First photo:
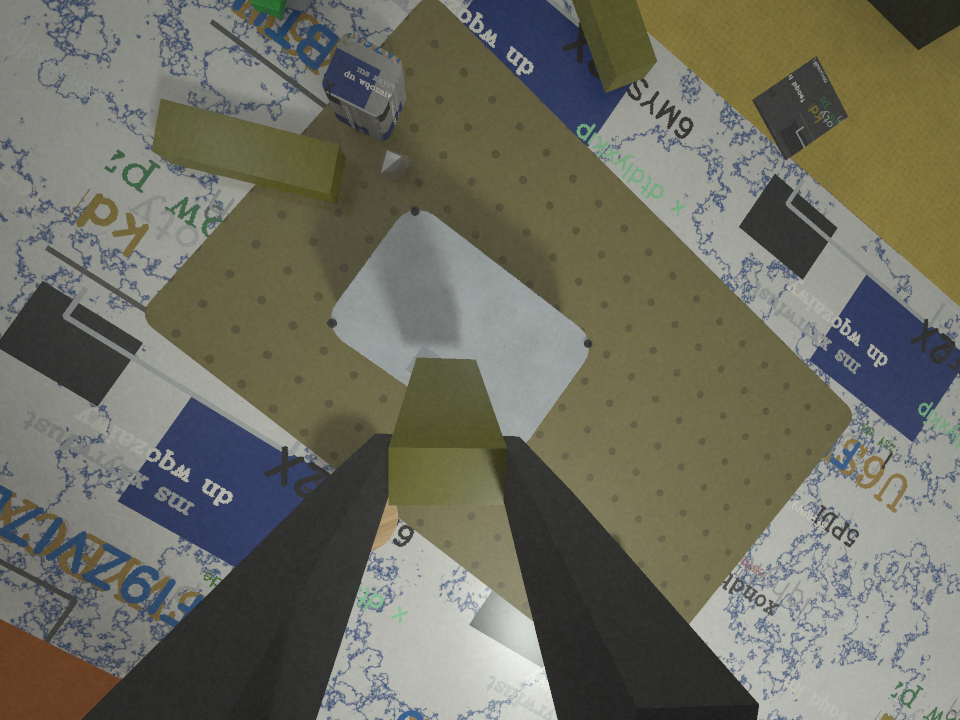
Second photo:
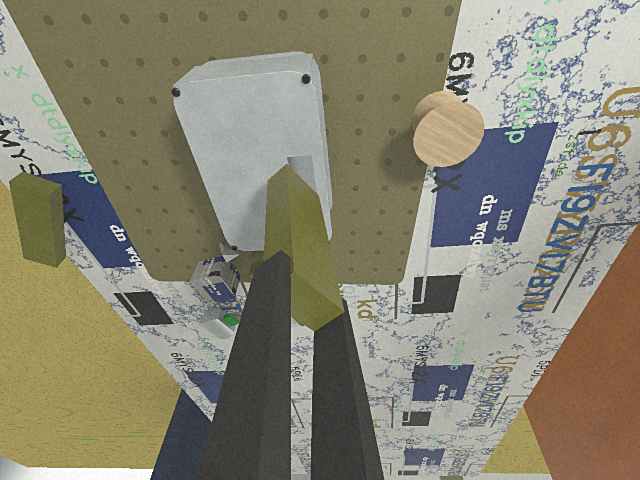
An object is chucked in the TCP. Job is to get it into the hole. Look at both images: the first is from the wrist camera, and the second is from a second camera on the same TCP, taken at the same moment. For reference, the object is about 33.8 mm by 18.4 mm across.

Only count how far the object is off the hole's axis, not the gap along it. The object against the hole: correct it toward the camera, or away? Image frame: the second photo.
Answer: away
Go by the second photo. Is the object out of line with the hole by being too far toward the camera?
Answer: Yes
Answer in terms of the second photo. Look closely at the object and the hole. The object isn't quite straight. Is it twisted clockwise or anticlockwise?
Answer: anticlockwise
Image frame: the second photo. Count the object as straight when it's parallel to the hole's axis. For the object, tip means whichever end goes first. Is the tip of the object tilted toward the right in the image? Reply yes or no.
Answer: no
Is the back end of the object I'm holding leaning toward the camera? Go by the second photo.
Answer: Yes.
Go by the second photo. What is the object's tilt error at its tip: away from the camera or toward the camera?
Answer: The tip is off by 7.7° away from the camera.
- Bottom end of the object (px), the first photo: (445, 373)
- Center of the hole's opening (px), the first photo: (436, 372)
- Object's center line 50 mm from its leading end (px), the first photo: (446, 403)
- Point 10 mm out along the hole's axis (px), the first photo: (436, 374)
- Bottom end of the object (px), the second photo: (293, 188)
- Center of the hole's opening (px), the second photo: (302, 176)
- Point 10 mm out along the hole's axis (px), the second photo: (301, 183)
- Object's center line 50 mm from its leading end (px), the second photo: (297, 226)
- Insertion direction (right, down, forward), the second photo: [0.04, -0.66, 0.75]
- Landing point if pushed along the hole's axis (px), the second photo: (296, 172)
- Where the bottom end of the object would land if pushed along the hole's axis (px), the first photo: (445, 371)
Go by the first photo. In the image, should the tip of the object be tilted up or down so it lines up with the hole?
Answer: down
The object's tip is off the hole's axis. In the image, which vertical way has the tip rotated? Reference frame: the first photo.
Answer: Up
